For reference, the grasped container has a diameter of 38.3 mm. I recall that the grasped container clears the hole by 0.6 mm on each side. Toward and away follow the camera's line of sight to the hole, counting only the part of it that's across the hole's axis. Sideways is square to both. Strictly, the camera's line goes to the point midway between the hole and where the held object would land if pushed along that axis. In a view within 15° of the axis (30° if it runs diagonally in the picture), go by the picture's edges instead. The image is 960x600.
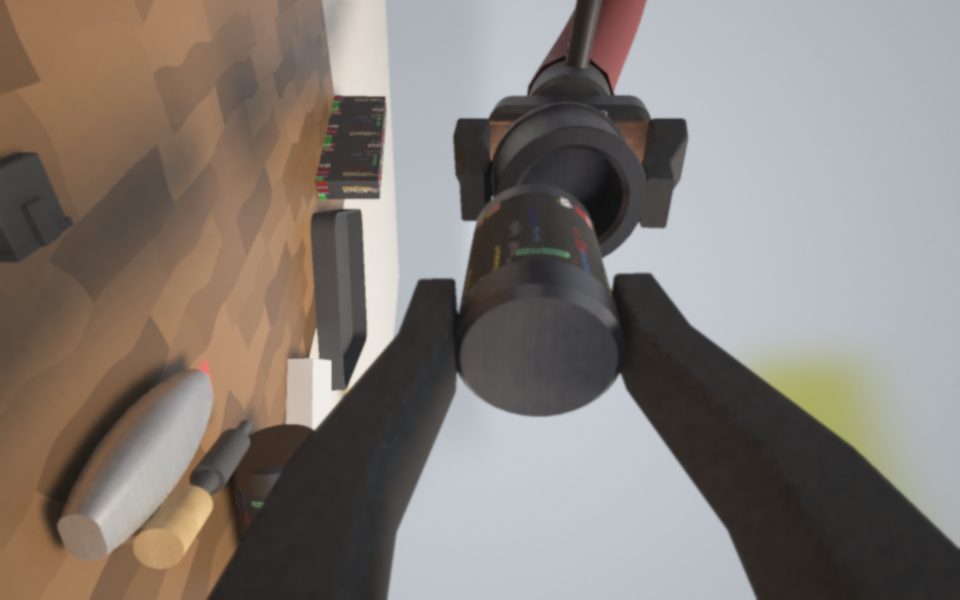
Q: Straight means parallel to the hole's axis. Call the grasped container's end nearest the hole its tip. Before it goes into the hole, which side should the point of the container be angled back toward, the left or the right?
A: It should be angled back toward the left.

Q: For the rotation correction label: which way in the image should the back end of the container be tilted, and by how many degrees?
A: Right, 4°

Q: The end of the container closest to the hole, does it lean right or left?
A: It leans right.

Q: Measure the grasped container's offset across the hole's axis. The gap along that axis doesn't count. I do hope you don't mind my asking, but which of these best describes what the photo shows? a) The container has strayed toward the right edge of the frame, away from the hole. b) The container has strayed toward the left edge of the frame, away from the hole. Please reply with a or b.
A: b
